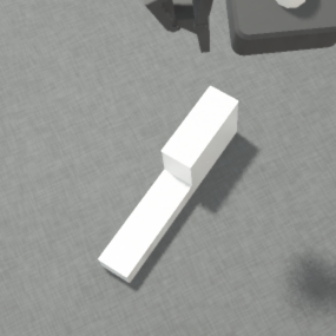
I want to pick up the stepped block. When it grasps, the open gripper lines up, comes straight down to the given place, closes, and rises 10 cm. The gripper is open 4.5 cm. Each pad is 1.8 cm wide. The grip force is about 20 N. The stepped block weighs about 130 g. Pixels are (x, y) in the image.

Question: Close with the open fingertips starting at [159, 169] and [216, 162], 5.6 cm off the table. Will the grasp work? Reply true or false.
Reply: false
